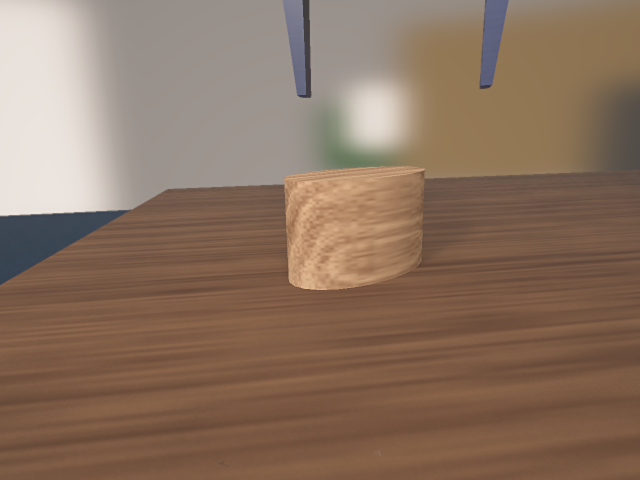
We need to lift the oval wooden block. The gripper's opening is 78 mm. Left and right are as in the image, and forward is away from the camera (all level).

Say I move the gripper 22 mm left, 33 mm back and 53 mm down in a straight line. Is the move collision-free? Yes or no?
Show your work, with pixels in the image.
Path of the gripper's tip: [389, 93] to [347, 221]
Height above the table: 75 mm to 22 mm
Nothing is in the way.
Answer: Yes
